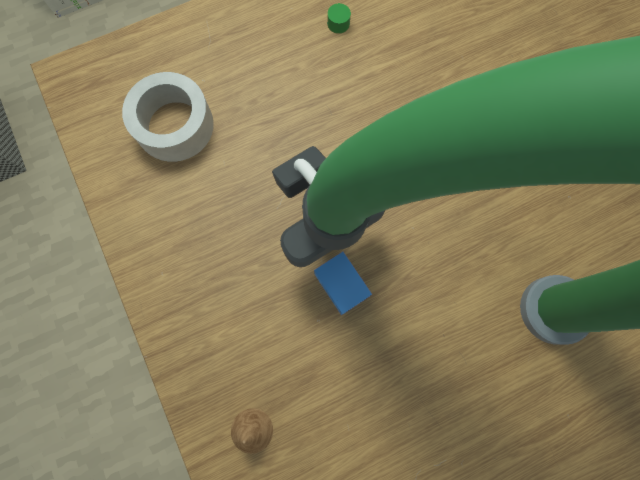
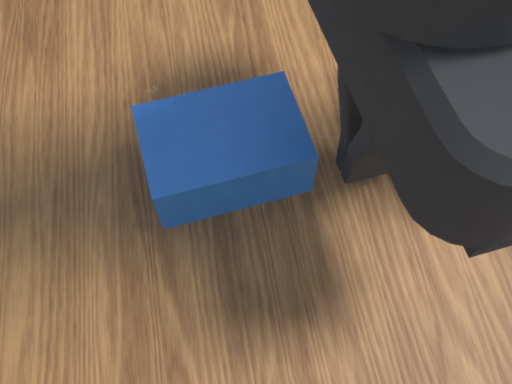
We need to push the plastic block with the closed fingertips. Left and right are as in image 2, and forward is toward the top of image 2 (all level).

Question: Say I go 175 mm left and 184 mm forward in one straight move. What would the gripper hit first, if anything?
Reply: The plastic block
